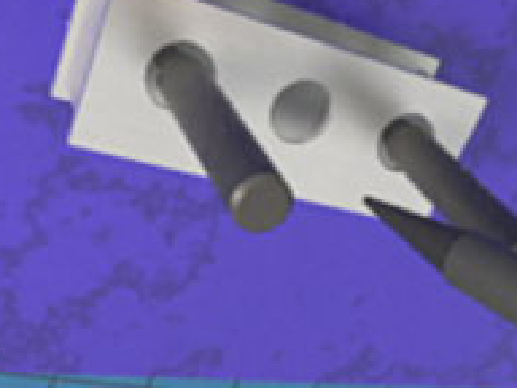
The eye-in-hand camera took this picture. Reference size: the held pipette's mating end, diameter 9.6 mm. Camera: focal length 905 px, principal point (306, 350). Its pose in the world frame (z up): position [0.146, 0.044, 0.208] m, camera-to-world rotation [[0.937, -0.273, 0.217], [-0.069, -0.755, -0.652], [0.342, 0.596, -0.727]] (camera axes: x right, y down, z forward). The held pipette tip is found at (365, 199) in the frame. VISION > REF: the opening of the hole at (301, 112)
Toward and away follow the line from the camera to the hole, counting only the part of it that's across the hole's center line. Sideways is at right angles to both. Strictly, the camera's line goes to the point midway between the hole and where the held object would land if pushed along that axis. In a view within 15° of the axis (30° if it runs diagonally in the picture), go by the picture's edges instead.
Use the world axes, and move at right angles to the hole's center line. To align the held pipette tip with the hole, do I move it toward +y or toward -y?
+y
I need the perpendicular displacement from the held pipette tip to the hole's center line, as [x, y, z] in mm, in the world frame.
[0.2, 2.2, 0.0]
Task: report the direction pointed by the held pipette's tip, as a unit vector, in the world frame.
[-0.31, 0.01, -0.95]
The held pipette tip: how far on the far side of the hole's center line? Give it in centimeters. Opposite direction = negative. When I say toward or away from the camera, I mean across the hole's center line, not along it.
0.18
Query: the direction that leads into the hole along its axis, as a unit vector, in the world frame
[0.00, 0.00, -1.00]
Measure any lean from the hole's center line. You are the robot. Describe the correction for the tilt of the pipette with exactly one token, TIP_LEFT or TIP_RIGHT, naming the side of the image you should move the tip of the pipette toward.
TIP_RIGHT
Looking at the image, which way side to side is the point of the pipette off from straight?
Left
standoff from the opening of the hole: 3.71 cm
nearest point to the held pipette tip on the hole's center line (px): (365, 189)
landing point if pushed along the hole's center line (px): (301, 121)
